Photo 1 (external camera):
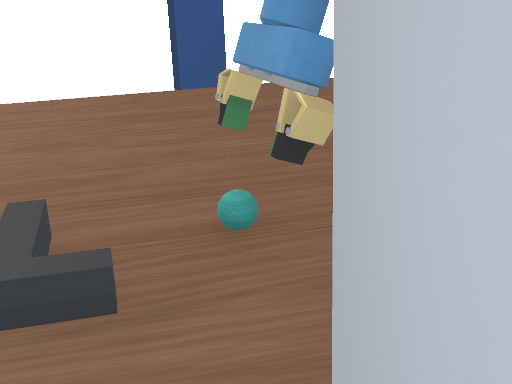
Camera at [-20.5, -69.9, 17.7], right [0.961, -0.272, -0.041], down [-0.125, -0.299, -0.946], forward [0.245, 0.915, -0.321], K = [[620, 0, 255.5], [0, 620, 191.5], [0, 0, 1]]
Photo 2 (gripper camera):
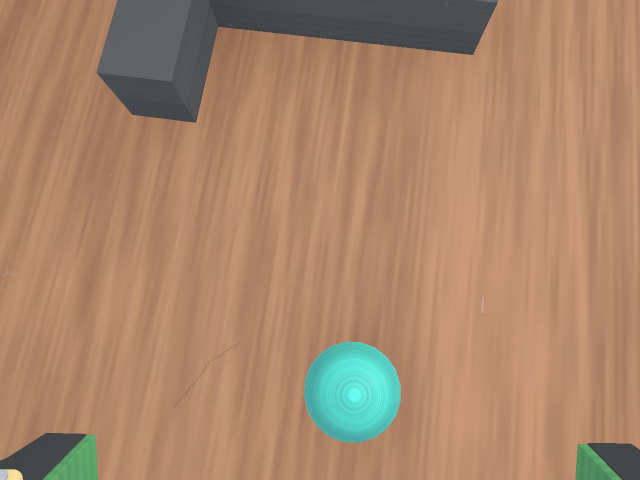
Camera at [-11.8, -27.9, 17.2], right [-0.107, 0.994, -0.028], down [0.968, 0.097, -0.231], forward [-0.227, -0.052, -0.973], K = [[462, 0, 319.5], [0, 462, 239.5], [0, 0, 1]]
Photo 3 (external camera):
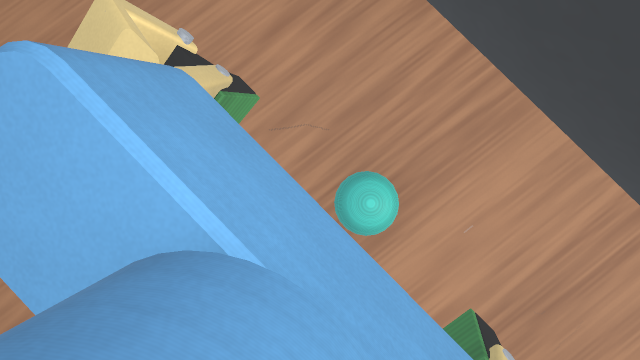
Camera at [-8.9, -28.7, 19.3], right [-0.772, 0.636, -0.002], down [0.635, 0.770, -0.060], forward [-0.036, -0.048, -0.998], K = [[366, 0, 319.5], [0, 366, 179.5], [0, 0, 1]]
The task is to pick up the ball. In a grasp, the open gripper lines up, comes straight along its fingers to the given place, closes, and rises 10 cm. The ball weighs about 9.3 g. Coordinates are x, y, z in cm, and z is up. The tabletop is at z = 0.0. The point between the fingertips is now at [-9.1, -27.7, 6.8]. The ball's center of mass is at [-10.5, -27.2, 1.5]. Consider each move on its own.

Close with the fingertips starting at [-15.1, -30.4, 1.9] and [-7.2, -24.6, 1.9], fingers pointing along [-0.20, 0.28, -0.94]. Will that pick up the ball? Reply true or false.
true

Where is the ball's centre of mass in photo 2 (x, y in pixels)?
[352, 390]

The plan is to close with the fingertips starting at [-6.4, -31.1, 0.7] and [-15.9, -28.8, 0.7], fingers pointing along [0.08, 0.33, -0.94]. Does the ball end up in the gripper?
No.

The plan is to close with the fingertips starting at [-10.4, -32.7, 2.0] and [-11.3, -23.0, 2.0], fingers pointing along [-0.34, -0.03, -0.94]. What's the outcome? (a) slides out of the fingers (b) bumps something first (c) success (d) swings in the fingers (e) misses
c

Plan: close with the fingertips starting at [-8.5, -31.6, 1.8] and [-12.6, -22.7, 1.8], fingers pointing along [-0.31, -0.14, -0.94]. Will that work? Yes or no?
Yes

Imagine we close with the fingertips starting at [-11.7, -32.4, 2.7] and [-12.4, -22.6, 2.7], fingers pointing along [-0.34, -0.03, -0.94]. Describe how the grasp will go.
It slips out of the fingers as they lift.

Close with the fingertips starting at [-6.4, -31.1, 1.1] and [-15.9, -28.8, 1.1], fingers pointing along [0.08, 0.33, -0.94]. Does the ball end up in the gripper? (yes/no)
no

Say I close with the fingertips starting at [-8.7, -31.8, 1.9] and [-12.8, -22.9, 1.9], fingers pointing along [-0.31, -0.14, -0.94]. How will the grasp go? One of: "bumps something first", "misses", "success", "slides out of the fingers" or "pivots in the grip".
success
